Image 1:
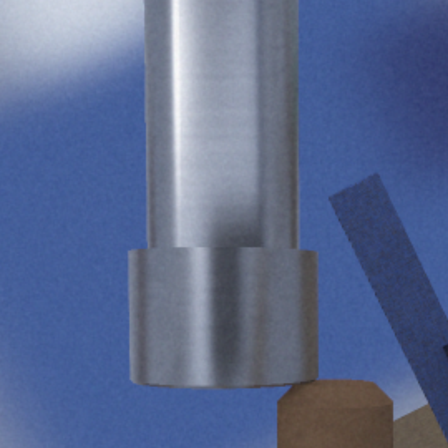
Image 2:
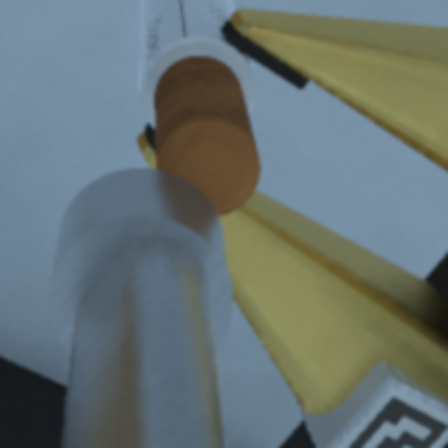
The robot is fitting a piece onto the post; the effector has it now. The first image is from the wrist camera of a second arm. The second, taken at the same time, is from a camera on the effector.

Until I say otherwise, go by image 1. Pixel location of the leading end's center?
(225, 380)
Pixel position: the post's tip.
(335, 382)
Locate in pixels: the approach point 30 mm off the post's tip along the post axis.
(335, 92)
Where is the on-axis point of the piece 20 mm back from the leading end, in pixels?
(223, 190)
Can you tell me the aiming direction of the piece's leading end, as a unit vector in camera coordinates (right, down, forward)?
[0.00, 1.00, 0.07]
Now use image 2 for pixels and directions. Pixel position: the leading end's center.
(140, 245)
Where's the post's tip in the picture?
(209, 176)
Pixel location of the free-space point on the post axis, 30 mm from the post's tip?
(226, 301)
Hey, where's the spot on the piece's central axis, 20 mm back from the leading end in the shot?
(140, 332)
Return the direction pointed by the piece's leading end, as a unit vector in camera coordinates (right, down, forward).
[-0.01, -0.28, 0.96]
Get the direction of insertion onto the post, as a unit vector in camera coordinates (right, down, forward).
[-0.01, -0.28, 0.96]
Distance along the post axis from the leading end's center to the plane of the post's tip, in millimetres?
0 mm
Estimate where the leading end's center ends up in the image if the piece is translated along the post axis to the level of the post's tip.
(140, 245)
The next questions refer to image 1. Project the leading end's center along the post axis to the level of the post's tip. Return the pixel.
(225, 381)
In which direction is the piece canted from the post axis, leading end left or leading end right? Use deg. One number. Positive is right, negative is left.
0
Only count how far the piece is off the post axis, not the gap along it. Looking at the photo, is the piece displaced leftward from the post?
Yes
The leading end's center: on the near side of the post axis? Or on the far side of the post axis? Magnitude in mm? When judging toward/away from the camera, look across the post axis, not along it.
far side, 2 mm
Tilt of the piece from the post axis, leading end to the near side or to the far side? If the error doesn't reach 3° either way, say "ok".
ok
